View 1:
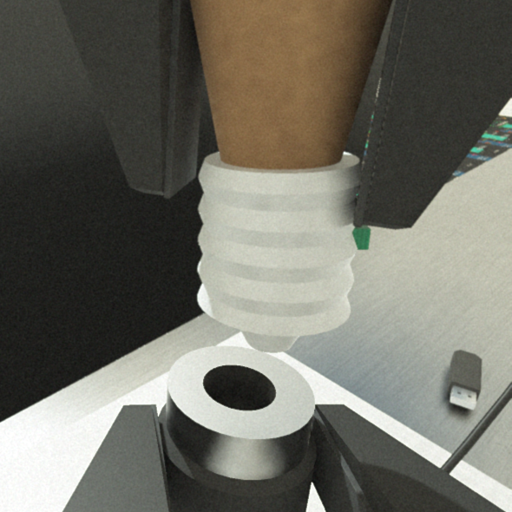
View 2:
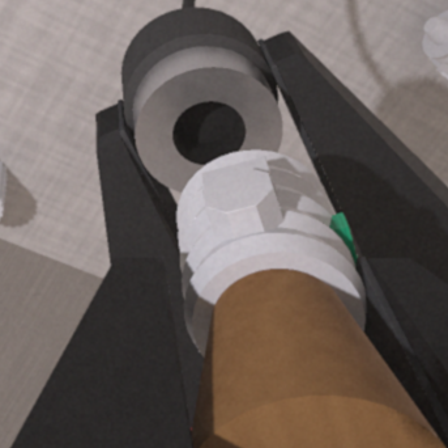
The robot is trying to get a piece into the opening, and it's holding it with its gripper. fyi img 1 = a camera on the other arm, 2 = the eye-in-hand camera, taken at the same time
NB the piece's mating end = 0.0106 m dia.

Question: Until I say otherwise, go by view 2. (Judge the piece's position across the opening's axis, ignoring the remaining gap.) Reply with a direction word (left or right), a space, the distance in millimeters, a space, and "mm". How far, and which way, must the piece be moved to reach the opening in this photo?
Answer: left 3.1 mm
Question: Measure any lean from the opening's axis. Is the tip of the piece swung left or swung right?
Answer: It's swung right.
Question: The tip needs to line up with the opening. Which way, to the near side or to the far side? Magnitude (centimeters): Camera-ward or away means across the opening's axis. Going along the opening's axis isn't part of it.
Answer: Near side, 0.38 cm
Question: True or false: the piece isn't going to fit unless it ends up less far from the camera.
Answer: True
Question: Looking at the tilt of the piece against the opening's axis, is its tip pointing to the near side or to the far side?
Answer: Far side
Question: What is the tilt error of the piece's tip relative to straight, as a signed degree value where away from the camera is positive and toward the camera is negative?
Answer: +3°
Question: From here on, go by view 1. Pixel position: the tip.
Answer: (268, 341)
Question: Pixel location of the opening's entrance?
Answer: (238, 386)
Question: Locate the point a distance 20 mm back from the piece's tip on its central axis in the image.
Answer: (275, 216)
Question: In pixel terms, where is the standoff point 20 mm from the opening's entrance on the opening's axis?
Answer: (250, 280)
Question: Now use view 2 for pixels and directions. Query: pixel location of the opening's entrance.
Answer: (209, 133)
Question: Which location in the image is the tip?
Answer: (246, 189)
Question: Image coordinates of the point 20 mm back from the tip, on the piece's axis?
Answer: (266, 277)
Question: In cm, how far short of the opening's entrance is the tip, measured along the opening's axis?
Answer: 1.17 cm
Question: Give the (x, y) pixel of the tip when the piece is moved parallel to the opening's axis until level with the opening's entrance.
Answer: (232, 148)
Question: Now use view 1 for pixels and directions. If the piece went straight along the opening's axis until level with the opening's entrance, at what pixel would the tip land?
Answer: (260, 403)
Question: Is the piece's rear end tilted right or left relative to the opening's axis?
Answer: Left
